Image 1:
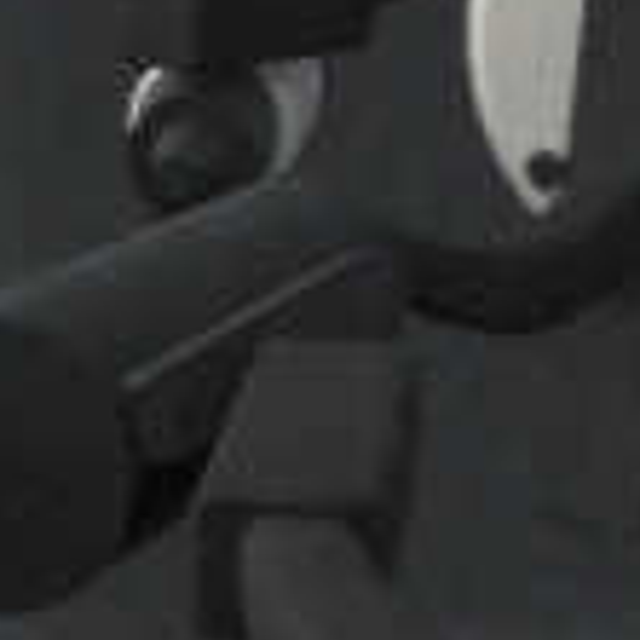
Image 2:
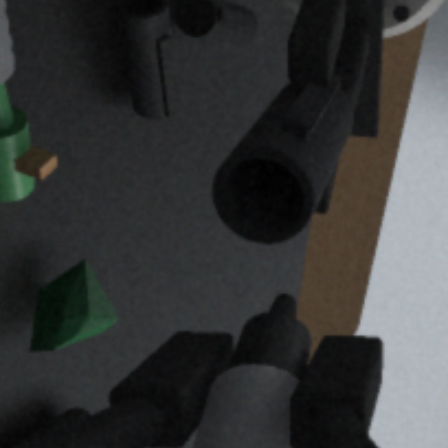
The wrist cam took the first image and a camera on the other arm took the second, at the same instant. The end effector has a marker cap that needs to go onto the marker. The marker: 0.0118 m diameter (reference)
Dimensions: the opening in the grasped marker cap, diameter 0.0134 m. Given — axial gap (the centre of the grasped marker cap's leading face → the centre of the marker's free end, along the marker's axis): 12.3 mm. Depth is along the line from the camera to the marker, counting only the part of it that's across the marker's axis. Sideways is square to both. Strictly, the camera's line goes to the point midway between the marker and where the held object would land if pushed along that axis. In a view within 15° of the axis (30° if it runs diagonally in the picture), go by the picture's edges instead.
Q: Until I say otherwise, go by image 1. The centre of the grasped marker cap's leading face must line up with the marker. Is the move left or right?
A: Left
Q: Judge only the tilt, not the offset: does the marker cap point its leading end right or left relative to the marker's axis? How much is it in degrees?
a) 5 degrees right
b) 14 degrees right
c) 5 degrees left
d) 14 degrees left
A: b
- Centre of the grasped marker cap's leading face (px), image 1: [297, 290]
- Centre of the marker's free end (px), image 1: [174, 177]
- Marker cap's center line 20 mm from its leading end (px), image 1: [187, 353]
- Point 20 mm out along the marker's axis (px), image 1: [127, 238]
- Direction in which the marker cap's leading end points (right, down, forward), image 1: [0.28, -0.13, 0.95]
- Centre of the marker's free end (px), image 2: [285, 302]
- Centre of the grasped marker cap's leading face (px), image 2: [263, 197]
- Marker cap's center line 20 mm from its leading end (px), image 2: [287, 157]
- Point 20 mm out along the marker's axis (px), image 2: [303, 225]
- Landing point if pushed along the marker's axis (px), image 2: [248, 245]
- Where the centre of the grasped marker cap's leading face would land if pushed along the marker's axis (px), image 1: [314, 250]
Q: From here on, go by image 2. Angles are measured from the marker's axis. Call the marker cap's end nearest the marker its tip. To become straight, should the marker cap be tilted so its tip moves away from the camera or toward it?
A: It should be tilted so its tip moves away from the camera.
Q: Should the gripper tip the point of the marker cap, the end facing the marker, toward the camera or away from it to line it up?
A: Away from it
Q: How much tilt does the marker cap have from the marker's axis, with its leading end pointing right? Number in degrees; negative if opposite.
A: -5
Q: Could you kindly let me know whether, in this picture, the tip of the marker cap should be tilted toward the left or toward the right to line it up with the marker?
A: The tip should be tilted toward the right.
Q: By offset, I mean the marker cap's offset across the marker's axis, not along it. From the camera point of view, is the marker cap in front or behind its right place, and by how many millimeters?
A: In front, 10 mm
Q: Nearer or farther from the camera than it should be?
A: nearer
